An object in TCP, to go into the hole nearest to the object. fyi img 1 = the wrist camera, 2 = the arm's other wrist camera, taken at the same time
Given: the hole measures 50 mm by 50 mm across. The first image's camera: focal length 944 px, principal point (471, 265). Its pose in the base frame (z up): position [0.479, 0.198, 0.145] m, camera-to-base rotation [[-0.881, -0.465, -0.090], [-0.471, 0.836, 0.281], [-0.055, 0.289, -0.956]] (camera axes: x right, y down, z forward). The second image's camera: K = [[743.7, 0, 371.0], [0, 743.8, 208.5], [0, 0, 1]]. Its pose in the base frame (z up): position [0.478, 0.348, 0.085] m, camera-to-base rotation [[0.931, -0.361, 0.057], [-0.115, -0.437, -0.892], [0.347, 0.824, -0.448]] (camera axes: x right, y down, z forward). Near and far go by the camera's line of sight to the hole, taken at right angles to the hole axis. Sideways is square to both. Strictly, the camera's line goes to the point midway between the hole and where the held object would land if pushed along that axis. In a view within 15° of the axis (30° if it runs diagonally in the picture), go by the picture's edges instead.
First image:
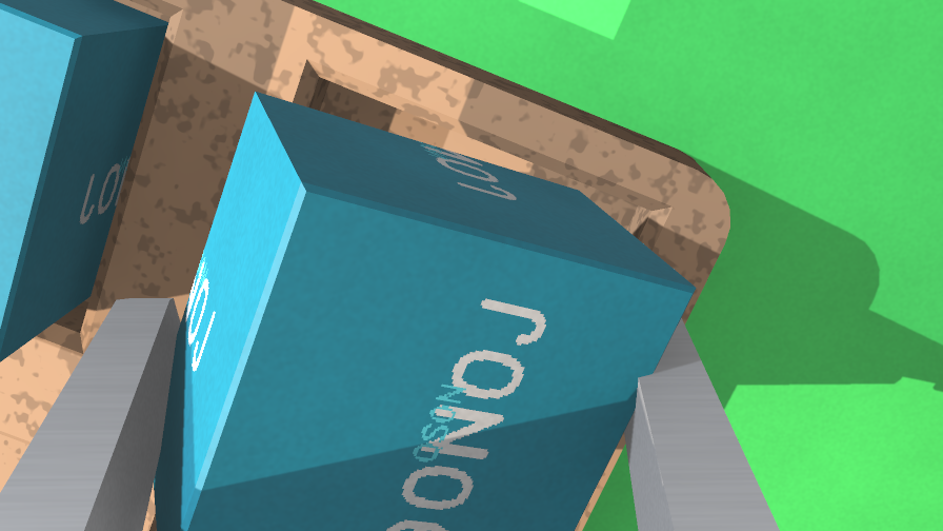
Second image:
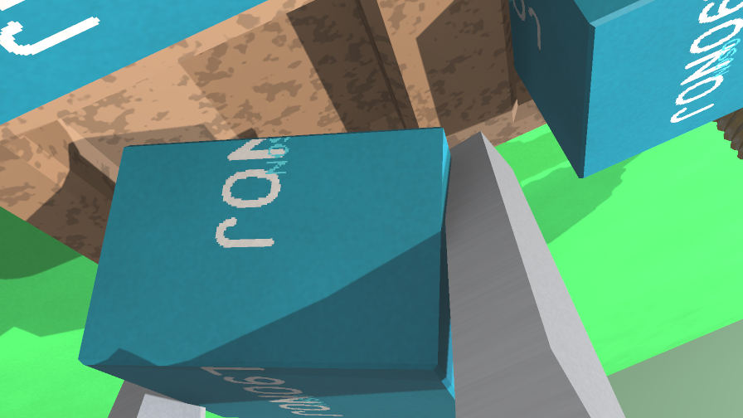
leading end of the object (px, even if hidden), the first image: (368, 300)
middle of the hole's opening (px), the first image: (422, 305)
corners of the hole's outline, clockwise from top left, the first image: (316, 78), (653, 214), (516, 506), (210, 389)
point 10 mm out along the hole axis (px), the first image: (414, 330)
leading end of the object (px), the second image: (322, 202)
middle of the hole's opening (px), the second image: (256, 154)
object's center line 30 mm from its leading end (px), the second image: (305, 392)
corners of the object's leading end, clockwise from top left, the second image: (130, 145), (439, 126), (473, 247), (245, 253)
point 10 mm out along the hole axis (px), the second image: (273, 204)
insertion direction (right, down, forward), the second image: [-0.35, -0.82, 0.45]
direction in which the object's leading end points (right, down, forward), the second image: [0.06, -0.92, 0.40]
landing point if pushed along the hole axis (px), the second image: (299, 143)
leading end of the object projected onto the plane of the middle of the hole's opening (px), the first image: (382, 273)
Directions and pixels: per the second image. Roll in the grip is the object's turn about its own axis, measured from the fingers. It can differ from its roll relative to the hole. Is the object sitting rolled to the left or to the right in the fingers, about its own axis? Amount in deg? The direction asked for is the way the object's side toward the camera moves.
right, 23 degrees
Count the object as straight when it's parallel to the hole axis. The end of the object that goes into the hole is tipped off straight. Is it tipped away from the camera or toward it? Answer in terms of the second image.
toward
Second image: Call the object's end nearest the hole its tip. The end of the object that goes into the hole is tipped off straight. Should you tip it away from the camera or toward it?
away
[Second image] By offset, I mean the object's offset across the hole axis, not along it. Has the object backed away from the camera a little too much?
Yes
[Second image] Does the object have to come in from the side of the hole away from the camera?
Yes
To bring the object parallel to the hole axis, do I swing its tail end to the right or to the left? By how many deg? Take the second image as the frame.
right, 24 degrees
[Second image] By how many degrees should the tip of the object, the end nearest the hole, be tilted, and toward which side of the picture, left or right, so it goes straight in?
24° to the left
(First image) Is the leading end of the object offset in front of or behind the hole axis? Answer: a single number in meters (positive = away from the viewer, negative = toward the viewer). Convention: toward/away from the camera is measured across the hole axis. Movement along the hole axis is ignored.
-0.0024
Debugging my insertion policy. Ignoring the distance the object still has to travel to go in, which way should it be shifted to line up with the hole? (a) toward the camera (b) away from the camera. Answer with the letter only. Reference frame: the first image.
b
